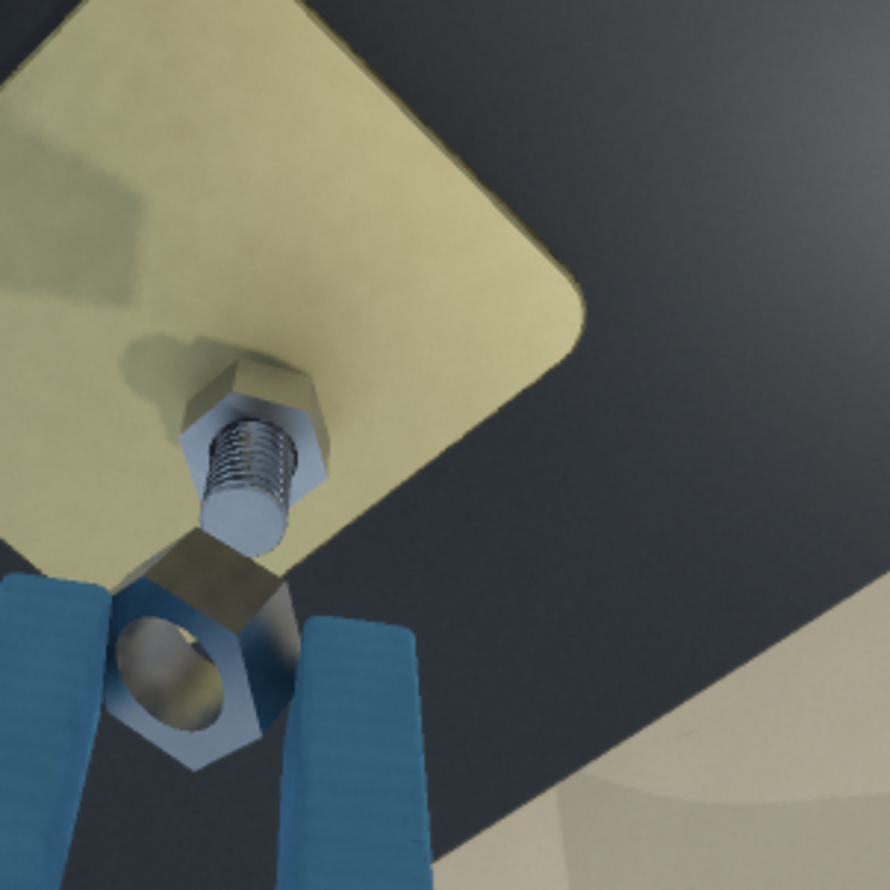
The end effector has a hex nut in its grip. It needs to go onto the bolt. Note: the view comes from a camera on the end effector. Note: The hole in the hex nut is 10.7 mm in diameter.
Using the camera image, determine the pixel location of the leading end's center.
[222, 618]
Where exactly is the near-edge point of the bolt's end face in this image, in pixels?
[248, 487]
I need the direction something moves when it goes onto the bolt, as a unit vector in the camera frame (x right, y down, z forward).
[0.08, -0.37, 0.93]
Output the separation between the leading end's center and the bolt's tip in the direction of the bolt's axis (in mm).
26 mm
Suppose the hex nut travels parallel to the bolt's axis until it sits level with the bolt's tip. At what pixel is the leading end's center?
[249, 454]
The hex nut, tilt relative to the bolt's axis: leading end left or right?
Right
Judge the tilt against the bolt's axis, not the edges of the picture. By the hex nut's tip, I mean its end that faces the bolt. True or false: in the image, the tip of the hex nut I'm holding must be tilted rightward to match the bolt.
False
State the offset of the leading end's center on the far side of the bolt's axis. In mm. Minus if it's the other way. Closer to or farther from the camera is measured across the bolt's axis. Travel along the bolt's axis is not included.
-9
